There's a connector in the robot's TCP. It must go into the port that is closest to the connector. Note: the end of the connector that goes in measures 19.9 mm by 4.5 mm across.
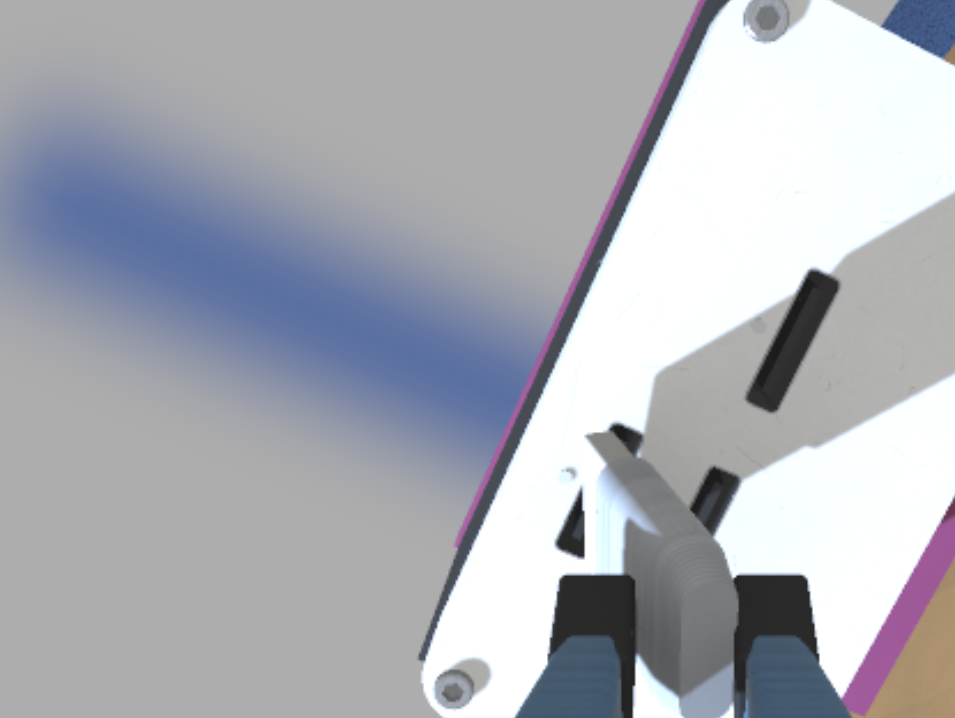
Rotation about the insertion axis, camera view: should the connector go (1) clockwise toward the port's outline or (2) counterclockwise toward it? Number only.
1
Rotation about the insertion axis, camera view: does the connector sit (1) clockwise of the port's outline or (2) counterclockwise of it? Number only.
2
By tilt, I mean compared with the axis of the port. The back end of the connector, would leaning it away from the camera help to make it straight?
No
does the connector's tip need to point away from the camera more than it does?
yes
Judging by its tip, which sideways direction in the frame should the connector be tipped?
Right
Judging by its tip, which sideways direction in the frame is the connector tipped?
Left
